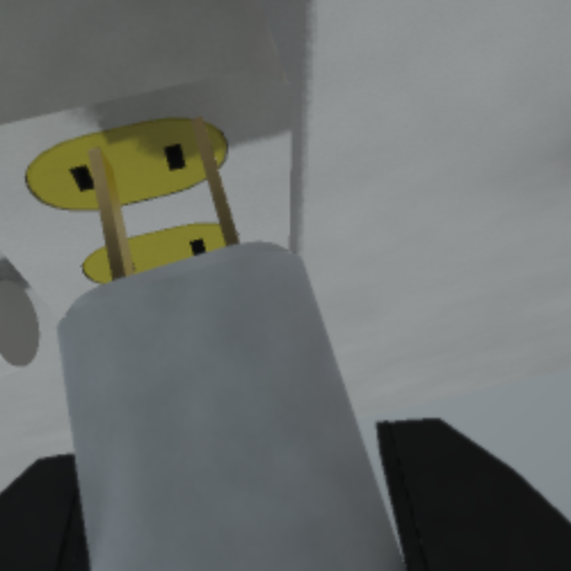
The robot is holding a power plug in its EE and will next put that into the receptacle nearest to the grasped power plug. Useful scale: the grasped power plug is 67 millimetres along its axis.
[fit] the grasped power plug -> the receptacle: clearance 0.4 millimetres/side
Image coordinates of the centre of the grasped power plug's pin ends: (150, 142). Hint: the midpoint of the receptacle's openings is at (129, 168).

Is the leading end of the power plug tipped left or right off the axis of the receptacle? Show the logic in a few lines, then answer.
Leading end at (150, 142)
30 mm back along its center line: (212, 402)
If it were straight, that would be at (199, 402)
The difference has a component of 13.4 px right
At about 10.05 px/mm, that's 13.4 / 10.05 = 1.3 mm
Its rear end leans asin(1.3 / 30) = 2° that way, so its leading end points left
=> left
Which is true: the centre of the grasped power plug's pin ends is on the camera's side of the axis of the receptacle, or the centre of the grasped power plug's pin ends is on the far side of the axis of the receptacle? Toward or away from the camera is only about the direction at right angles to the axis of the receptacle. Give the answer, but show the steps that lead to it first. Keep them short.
Leading end at (150, 142), receptacle at (129, 168)
Gap along the axis ≈ 2.8 mm
Pushed straight in, it lands at (146, 122)
Its miss has a component of 41.2 px towards the camera
Scale that way ≈ 3.81 px/mm
Offset = 41.2 / 3.81 = 10.8 mm
=> camera's side
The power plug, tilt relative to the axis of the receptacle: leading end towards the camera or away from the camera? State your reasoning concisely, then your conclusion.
If it were straight, the power plug would be seen about 60° from end-on
It's seen about 63° from end-on
Its rear end leans 63 - 60 = 3° away from the camera, so its leading end points towards the camera
=> towards
